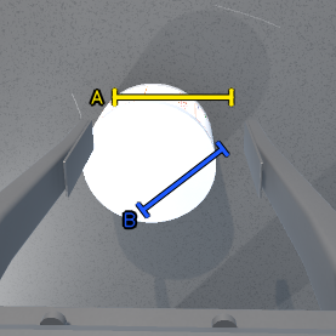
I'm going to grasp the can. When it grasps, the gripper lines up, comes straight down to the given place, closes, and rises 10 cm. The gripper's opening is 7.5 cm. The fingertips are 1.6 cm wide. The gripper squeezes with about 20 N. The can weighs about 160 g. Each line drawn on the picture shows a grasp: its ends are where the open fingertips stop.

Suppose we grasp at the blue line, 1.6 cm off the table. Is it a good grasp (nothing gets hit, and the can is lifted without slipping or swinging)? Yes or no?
No
